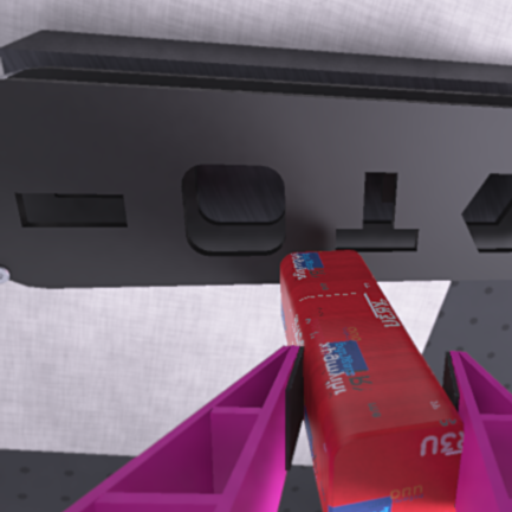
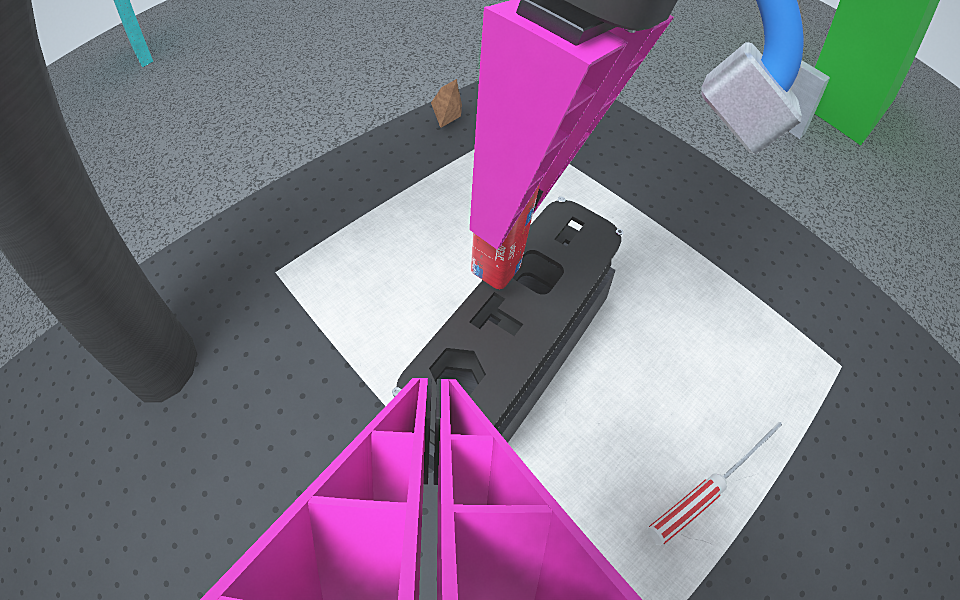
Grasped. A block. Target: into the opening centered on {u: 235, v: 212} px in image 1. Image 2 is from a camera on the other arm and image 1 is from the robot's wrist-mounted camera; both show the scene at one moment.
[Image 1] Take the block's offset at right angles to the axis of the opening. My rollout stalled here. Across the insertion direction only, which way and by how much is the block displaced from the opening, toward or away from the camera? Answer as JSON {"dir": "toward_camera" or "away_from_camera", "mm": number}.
{"dir": "away_from_camera", "mm": 16.5}
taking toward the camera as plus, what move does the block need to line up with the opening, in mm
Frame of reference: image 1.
+16.5 mm
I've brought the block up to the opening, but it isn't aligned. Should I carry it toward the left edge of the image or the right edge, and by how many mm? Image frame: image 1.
The left edge, 24.9 mm
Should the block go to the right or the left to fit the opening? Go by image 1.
It should go to the left.
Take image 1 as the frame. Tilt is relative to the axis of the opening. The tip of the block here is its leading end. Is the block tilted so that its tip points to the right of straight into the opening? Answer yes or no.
no
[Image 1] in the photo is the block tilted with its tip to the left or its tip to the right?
left
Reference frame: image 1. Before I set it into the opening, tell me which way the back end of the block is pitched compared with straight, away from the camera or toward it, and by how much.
Toward the camera by 3.3°
